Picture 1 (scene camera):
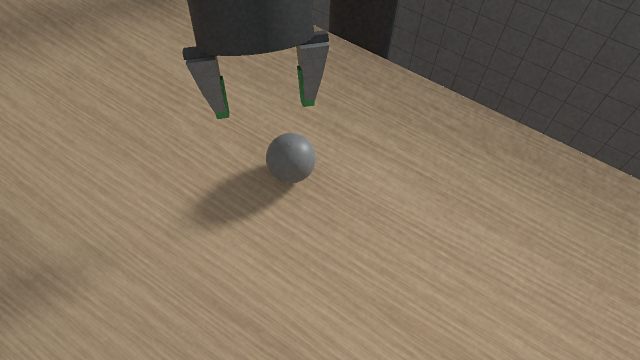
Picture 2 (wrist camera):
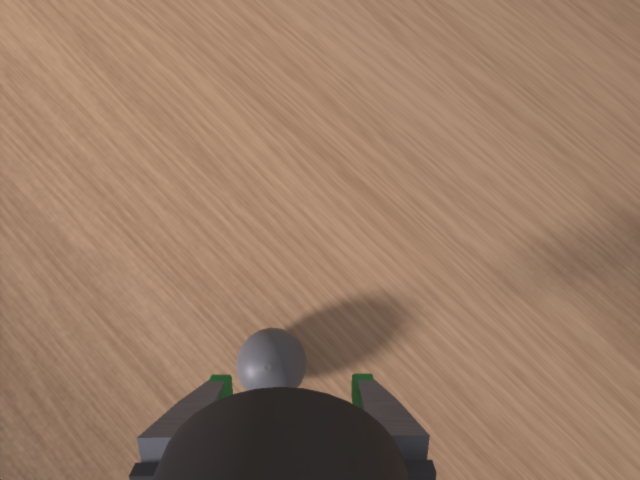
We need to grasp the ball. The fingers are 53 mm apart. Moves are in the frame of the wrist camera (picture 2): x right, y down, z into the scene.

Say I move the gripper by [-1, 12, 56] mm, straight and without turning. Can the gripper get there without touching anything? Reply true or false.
false

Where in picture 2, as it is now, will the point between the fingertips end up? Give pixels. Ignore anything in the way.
[297, 370]

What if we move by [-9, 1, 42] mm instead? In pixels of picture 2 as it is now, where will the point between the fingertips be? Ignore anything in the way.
[282, 358]

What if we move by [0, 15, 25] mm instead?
[295, 397]

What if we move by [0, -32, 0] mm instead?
[292, 313]

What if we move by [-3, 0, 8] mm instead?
[286, 378]

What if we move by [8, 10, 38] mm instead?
[312, 377]

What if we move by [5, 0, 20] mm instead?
[305, 370]

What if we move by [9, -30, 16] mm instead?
[312, 311]

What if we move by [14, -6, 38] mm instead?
[323, 348]
